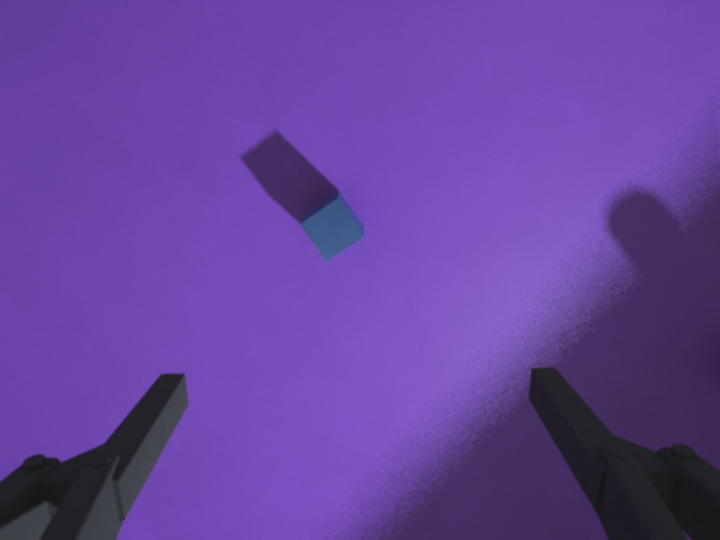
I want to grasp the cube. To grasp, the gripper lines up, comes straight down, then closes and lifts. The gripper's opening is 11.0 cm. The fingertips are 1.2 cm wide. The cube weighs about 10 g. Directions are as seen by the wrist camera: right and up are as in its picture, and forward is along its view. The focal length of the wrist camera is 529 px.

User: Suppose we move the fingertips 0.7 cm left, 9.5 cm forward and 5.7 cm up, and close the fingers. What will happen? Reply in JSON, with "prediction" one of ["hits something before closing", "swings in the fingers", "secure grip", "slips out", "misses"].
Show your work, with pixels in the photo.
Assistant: Open fingertips: [236, 232] and [455, 229]
Their height above the table: 1.0 cm
Way in: clear.
The fingers overlap it by 1.3 cm from their tips.
Width at the pads: 2.8 cm
Once gripped, the pads press on it about 10° from head-on.
Weight: about 10 g
Center of mass: [333, 225], 0.4 cm horizontally from the middle of where it's gripped
The pads can hold that.
Answer: {"prediction": "secure grip"}
